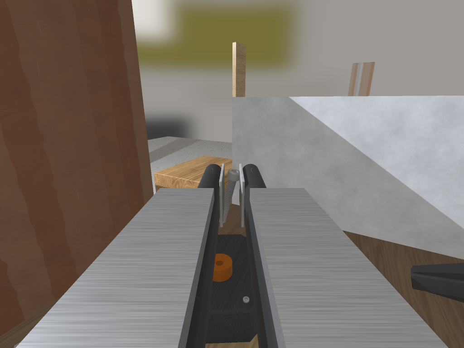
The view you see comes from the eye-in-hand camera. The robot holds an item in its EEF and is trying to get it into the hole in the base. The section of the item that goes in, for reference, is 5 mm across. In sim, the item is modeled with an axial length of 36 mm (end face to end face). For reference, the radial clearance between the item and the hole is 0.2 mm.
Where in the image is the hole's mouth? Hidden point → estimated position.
(219, 261)
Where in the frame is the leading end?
(221, 220)
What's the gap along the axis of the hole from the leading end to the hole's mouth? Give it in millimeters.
36 mm
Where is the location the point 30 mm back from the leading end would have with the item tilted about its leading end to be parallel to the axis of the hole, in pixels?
(221, 176)
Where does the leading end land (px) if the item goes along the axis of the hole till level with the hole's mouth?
(222, 267)
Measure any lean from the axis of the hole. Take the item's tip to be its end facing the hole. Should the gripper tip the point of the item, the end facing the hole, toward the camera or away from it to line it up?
Toward the camera
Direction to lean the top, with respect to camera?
Away from the camera.
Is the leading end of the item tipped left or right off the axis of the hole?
left
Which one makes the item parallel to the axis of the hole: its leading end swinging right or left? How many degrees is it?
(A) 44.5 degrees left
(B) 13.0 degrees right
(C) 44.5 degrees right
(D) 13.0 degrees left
B
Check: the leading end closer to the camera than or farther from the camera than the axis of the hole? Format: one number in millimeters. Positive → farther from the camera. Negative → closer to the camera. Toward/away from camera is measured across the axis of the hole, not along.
-6
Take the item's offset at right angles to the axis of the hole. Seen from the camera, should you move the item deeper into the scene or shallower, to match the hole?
Deeper
